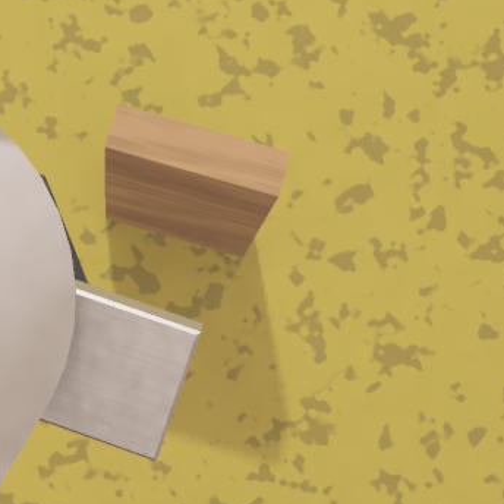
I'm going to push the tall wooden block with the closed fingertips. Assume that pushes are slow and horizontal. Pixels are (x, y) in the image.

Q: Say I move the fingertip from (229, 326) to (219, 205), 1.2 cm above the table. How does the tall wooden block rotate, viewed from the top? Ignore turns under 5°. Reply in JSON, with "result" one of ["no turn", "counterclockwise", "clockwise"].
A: {"result": "counterclockwise"}
